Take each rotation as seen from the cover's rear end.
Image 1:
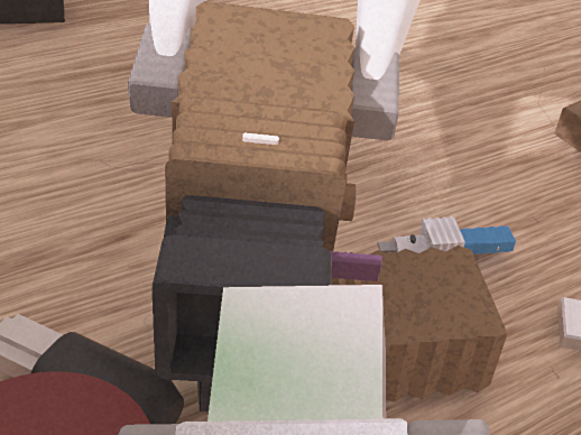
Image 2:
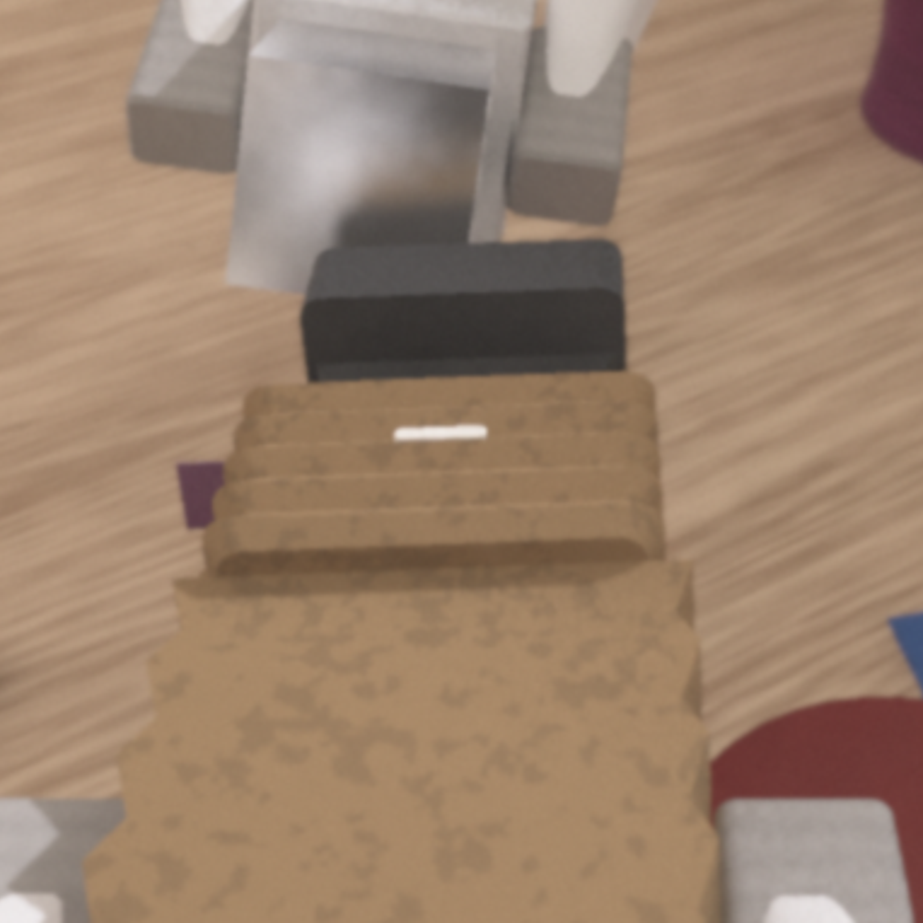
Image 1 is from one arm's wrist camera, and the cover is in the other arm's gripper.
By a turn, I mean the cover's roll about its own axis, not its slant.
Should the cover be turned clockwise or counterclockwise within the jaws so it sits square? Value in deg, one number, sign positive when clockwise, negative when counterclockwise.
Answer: 1

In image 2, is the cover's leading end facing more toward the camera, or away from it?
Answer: Away
